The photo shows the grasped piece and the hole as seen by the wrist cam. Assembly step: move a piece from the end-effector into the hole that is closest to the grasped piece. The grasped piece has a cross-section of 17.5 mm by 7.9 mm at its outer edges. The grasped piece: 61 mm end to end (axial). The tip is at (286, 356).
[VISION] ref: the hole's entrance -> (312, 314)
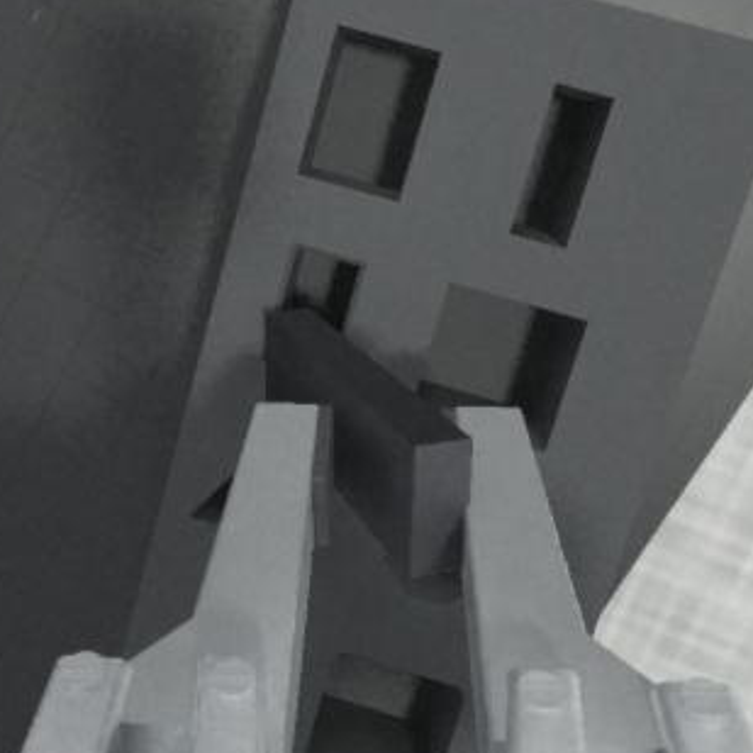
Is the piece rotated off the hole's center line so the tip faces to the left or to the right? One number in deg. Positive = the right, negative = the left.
-25
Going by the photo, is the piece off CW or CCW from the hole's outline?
It's off 16° CCW.
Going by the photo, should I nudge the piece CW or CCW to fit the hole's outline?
Nudge it 16° CW.
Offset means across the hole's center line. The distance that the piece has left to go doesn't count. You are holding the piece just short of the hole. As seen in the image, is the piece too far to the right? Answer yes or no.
No
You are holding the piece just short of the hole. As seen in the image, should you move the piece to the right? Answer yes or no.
Yes
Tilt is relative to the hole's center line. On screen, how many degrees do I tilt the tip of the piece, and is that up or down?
5°, down
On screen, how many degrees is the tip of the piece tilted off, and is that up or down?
5°, up
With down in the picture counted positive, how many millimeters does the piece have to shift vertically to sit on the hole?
-7.1 mm
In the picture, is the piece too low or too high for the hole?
It's too low in the picture.
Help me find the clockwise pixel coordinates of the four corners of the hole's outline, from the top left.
(296, 248), (360, 267), (328, 379), (265, 360)
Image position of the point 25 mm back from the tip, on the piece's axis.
(336, 405)
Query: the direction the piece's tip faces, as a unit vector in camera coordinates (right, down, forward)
[-0.32, -0.22, 0.92]
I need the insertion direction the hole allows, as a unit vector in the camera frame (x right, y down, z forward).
[0.11, -0.15, 0.98]
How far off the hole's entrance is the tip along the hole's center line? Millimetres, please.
Can't tell exactly when looking along the axis: about 0 to 16 mm. A side view would settle it.
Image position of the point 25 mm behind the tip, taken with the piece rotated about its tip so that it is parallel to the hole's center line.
(267, 395)
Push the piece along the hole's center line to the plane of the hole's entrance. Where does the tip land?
(288, 352)
